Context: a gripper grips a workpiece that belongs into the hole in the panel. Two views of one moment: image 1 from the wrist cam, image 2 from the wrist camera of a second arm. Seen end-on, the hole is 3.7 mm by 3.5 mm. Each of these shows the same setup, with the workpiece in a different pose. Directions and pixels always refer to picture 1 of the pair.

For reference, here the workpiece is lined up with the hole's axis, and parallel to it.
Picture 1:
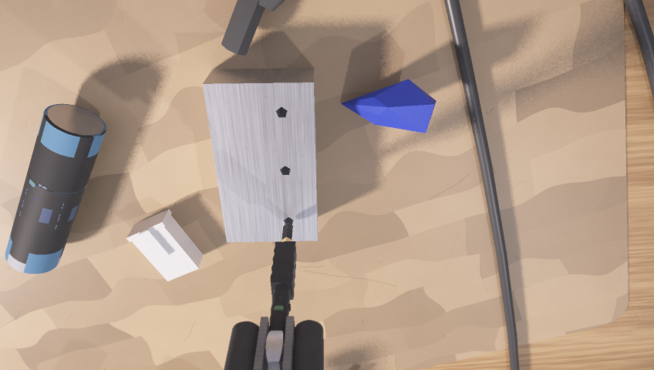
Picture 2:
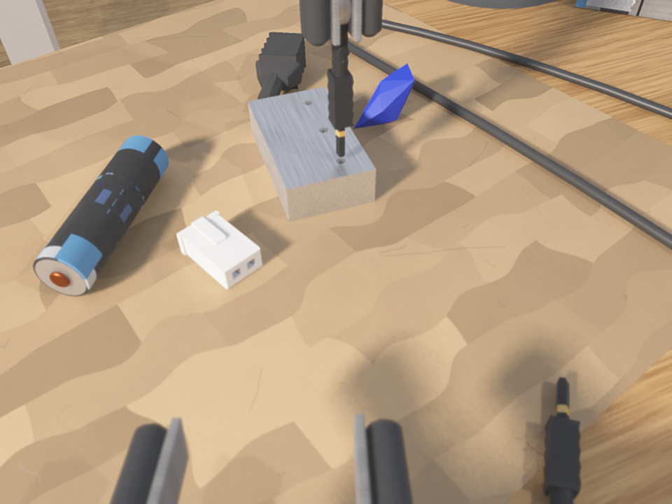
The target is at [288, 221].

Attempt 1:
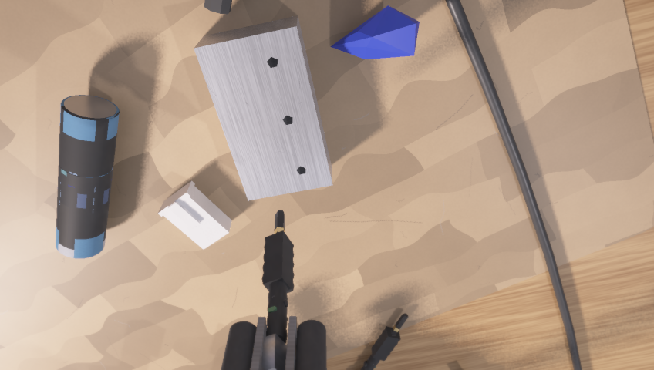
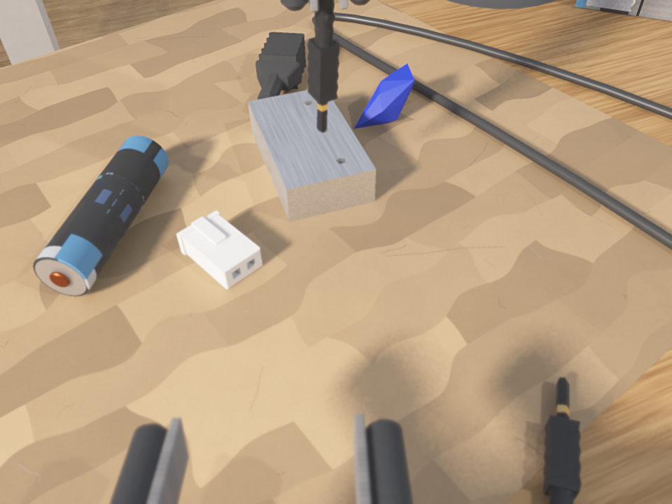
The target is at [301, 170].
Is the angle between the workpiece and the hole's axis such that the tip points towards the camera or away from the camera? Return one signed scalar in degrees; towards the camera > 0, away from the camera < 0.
6

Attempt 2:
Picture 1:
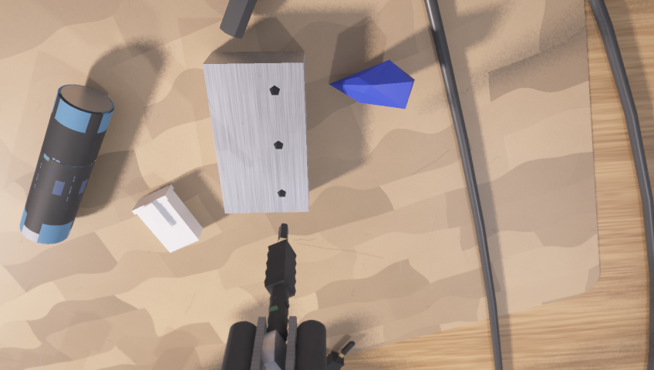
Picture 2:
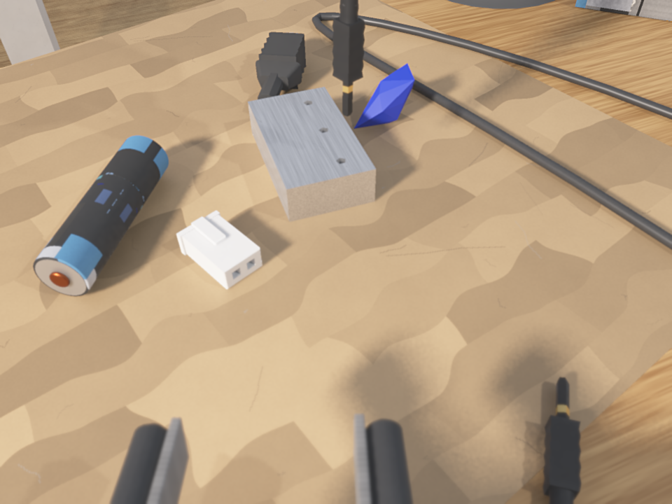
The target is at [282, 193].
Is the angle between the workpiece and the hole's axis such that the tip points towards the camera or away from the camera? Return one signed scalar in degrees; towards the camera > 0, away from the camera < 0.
0

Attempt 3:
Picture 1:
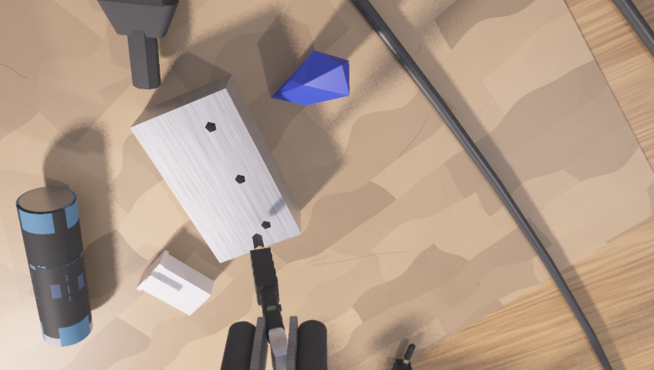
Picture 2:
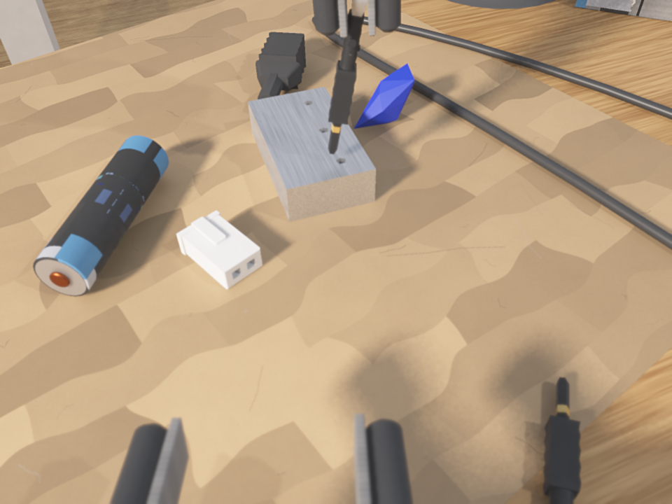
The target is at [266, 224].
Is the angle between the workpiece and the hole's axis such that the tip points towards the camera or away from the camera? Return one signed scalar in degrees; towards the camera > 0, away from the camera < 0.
-5
